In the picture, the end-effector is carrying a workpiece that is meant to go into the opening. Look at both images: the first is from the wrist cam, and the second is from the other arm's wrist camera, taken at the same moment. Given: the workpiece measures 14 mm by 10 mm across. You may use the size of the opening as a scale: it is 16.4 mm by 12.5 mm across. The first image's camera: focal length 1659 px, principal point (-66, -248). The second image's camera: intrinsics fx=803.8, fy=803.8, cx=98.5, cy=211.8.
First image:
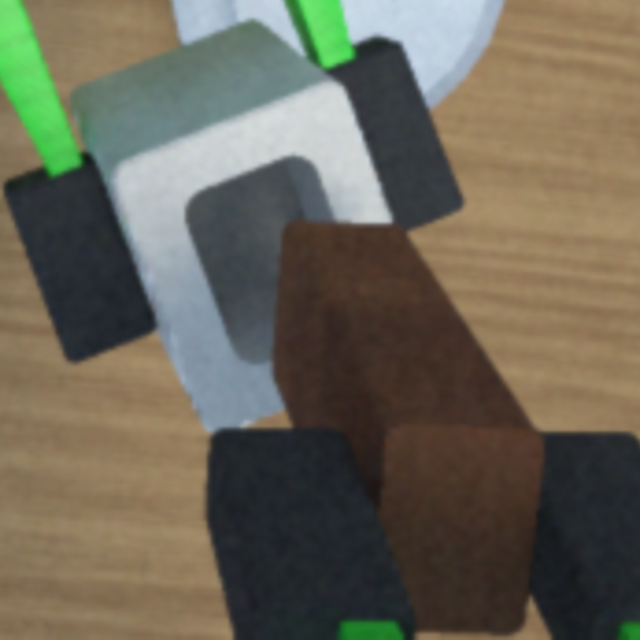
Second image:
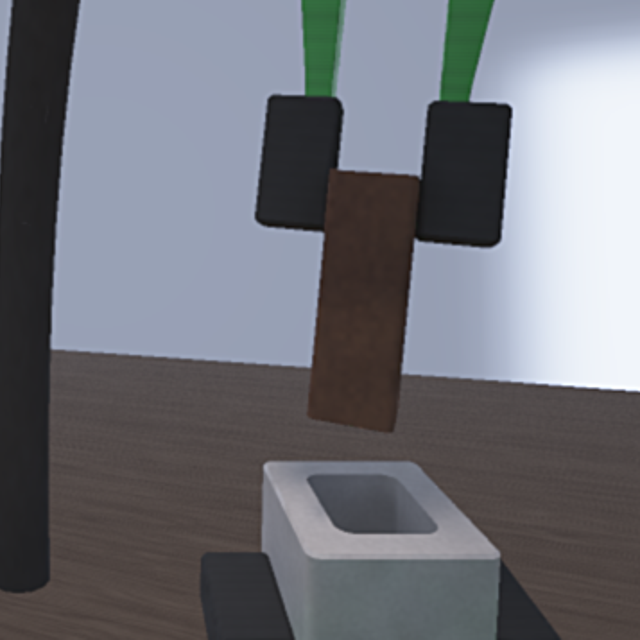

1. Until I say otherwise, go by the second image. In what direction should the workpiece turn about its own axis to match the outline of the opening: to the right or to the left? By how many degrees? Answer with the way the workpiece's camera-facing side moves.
23 degrees right
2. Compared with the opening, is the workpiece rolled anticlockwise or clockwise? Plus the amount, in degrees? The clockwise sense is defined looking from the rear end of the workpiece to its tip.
23 degrees clockwise
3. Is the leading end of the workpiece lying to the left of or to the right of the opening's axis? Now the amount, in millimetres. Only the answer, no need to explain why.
2.1 mm left
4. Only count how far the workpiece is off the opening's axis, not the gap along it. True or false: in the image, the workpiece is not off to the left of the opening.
False
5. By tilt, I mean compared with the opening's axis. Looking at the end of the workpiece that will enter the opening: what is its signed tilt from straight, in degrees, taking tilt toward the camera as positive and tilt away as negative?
6°
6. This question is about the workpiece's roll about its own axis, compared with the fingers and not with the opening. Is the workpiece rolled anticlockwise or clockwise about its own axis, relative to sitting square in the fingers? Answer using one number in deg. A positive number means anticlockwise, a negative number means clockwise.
-2
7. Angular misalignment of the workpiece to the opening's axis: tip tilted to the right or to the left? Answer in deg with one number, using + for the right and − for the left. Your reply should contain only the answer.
-3
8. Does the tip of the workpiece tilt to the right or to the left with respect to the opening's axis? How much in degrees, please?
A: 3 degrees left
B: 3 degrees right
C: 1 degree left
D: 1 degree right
A
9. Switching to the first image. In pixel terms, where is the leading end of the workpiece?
(338, 304)
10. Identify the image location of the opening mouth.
(275, 259)
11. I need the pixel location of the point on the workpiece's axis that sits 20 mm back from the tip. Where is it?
(409, 442)
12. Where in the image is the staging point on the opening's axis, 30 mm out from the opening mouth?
(389, 410)
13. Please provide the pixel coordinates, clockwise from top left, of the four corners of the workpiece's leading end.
(282, 218), (407, 224), (392, 388), (269, 383)
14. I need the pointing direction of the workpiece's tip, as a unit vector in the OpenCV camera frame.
[-0.01, -0.14, 0.99]
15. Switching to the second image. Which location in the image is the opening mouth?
(368, 501)
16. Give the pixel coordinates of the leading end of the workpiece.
(353, 413)
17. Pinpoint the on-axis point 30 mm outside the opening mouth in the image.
(376, 268)
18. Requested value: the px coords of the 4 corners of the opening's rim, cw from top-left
(302, 474), (393, 474), (445, 534), (338, 534)
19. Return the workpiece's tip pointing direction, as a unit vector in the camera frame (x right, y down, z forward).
[-0.09, 1.00, 0.03]
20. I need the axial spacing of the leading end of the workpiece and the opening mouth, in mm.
11.5
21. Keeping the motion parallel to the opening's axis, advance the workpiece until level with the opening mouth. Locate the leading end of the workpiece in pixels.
(351, 500)
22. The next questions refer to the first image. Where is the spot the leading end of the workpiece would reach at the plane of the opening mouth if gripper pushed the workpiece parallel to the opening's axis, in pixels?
(298, 255)
